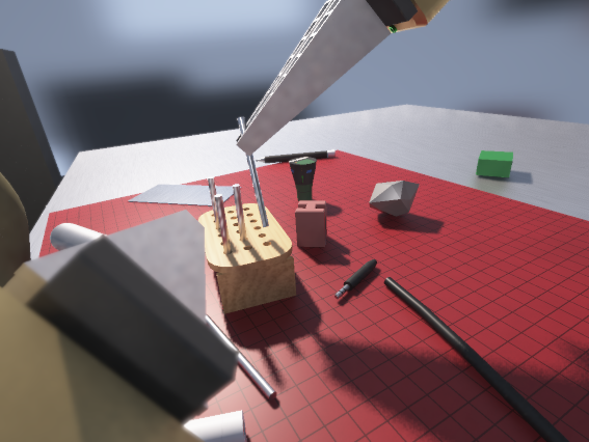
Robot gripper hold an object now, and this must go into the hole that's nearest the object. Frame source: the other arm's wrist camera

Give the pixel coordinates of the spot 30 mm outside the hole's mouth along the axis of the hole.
[257, 194]
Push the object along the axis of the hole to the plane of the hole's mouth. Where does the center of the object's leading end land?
[267, 236]
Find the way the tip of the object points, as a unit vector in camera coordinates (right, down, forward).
[0.21, 0.96, 0.16]
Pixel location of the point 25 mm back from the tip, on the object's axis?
[257, 189]
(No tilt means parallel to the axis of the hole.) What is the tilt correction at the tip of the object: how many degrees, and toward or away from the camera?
17° away from the camera
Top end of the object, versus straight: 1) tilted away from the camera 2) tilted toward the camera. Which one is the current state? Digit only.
1
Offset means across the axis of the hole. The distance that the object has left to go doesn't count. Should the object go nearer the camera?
No
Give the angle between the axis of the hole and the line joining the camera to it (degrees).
63°
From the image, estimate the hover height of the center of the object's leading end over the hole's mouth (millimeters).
7.6 mm
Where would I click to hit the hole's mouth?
[262, 235]
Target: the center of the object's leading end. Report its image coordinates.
[265, 226]
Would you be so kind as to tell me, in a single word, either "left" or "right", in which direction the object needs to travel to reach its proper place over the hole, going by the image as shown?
left
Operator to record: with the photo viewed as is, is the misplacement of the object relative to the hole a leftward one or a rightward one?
Rightward
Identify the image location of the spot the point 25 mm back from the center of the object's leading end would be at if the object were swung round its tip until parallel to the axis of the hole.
[262, 191]
